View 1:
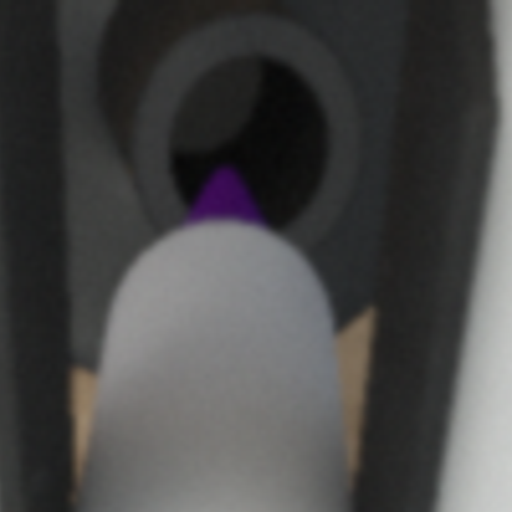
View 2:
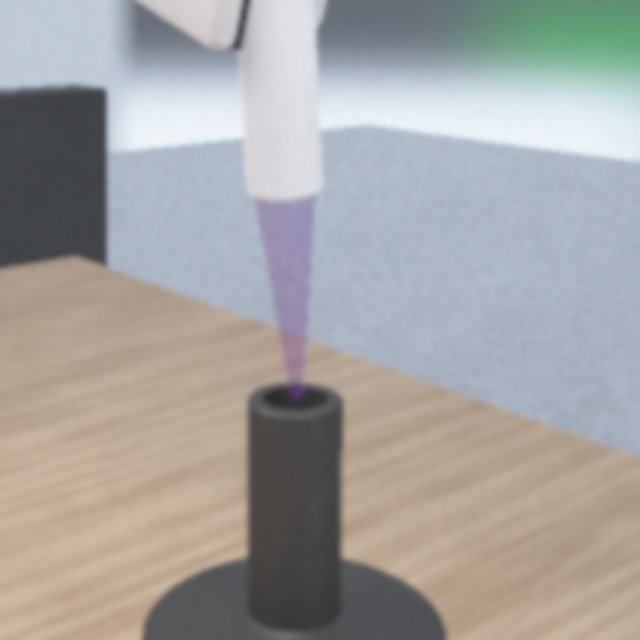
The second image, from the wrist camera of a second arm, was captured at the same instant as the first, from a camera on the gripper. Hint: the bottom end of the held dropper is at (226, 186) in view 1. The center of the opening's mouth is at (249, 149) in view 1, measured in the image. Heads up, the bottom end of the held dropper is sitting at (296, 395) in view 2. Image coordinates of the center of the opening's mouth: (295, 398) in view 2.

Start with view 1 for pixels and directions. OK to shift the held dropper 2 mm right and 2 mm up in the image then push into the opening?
No. Tilt the held dropper's rear end 7° right and 3° up in the image, pivoting on its tip. Then make that move, and guide it straight in.

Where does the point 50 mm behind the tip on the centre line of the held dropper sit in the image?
(218, 389)

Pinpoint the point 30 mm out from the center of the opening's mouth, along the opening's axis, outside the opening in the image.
(308, 228)

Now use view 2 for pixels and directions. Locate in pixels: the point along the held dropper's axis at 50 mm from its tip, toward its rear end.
(282, 144)

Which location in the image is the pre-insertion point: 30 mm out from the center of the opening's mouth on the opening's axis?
(296, 245)

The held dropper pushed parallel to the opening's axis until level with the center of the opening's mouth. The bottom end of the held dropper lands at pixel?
(296, 403)

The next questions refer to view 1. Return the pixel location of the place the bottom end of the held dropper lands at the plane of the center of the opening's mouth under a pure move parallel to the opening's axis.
(223, 182)

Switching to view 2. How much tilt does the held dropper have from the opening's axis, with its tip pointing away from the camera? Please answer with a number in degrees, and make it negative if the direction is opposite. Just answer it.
7

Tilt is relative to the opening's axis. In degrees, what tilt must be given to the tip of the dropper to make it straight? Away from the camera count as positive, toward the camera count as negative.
-7°
